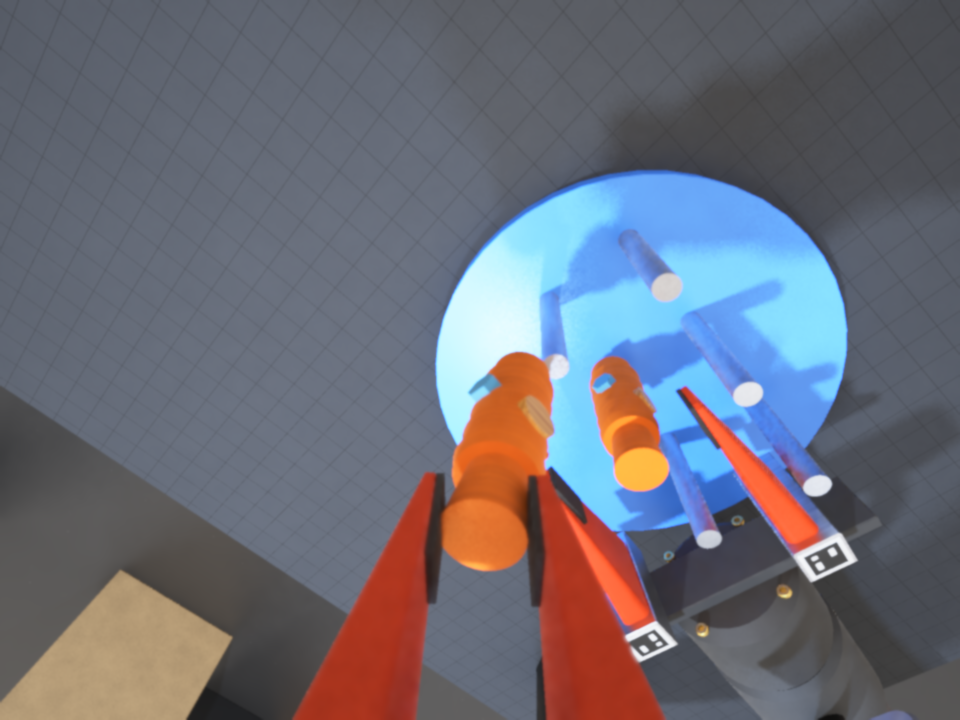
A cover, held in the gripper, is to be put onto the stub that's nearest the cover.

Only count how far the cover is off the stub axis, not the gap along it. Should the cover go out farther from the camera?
No
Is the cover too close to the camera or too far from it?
Too far
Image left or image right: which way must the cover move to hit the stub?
Image right
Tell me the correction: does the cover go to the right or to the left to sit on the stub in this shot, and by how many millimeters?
To the right, 11.1 millimeters
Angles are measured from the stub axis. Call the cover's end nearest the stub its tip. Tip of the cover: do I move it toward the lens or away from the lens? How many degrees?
Toward the lens, 2°
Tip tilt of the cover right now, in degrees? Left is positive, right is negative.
-5°
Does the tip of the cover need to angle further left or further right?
Further left
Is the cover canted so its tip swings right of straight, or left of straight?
Right
